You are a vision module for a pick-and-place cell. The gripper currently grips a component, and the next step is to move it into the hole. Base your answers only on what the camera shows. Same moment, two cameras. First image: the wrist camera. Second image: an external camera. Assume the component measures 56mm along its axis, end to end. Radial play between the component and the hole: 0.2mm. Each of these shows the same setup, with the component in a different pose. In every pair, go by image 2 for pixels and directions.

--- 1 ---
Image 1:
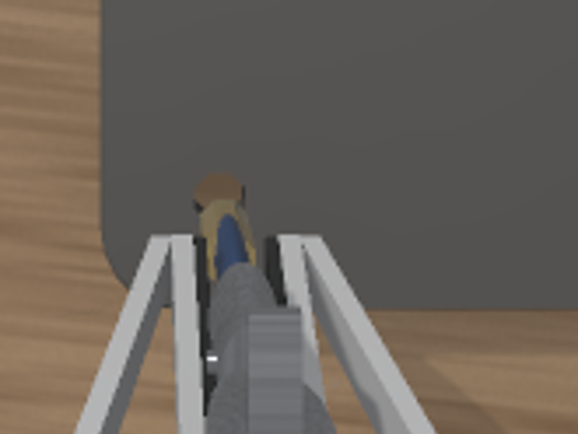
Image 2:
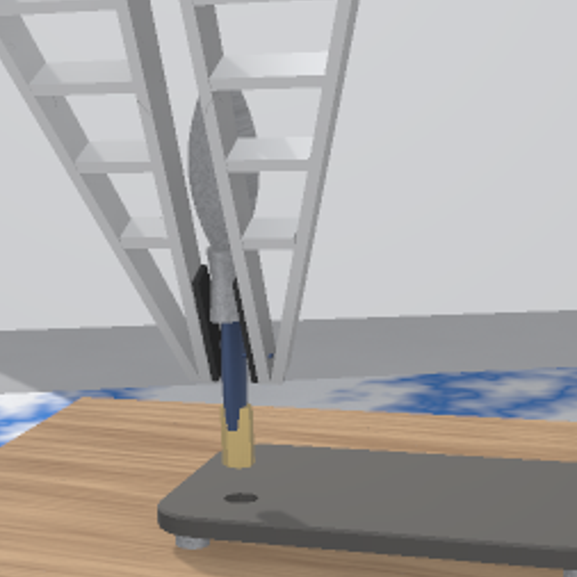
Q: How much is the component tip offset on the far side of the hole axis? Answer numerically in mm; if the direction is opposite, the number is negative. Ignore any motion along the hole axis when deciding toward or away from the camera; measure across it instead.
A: -0.2
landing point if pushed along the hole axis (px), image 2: [240, 498]

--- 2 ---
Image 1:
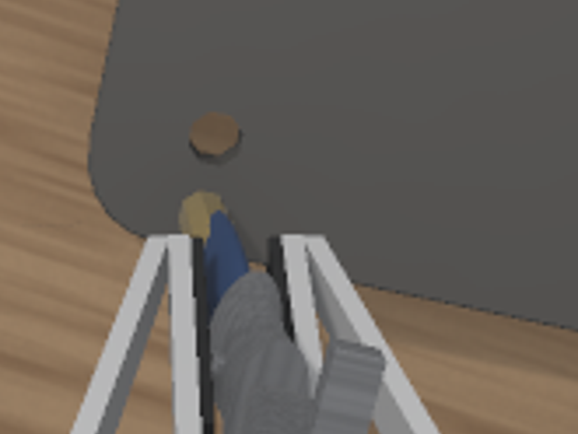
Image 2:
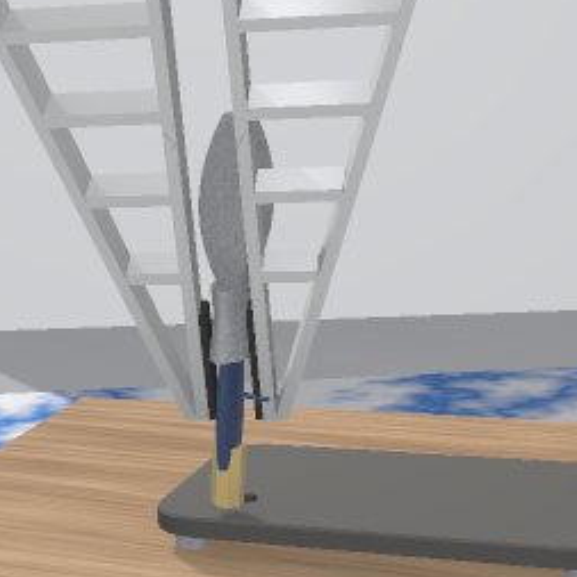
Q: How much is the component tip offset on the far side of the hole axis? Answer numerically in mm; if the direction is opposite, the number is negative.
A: -6.2
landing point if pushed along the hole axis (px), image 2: [227, 511]
